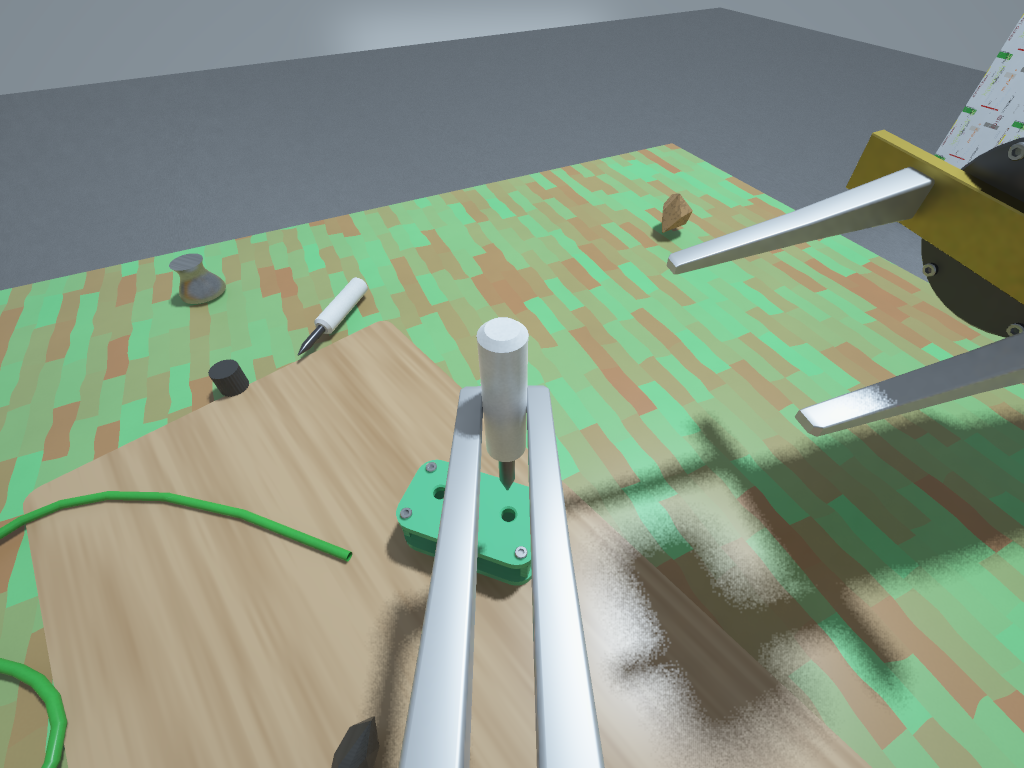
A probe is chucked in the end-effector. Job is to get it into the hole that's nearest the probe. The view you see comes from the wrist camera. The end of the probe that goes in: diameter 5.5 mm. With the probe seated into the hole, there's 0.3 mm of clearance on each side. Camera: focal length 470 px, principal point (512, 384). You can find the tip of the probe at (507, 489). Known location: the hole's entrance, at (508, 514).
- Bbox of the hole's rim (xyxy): [501, 507, 515, 521]
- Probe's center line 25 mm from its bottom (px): (506, 450)
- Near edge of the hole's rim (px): (508, 521)
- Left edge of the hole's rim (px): (501, 514)
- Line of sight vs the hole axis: 27.1°
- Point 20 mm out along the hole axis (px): (507, 490)
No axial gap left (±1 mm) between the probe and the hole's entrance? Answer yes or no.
No
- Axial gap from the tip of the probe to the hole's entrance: 30.3 mm
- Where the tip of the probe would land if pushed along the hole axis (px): (508, 527)
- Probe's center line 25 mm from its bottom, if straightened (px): (506, 450)
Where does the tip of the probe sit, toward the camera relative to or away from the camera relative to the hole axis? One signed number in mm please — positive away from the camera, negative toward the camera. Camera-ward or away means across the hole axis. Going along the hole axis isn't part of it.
-5.7
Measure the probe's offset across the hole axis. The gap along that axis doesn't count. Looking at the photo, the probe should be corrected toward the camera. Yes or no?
No
